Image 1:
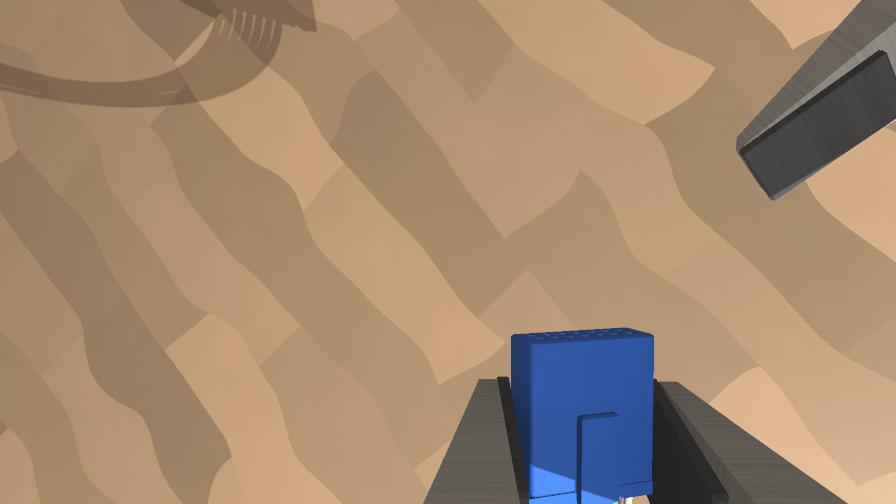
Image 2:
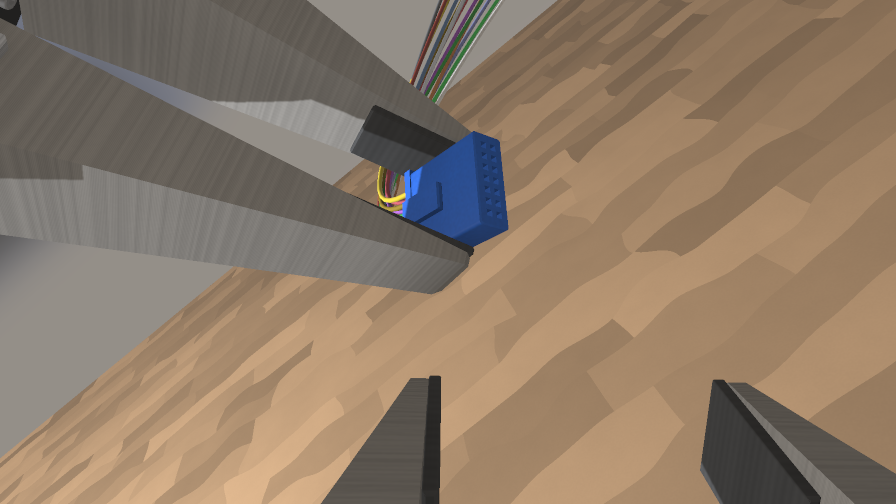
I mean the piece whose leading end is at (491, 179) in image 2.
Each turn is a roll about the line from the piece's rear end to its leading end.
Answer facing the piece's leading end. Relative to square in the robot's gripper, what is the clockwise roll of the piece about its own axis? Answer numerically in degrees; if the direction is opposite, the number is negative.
-19

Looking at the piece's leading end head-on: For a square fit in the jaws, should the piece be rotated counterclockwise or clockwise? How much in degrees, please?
19 deg clockwise
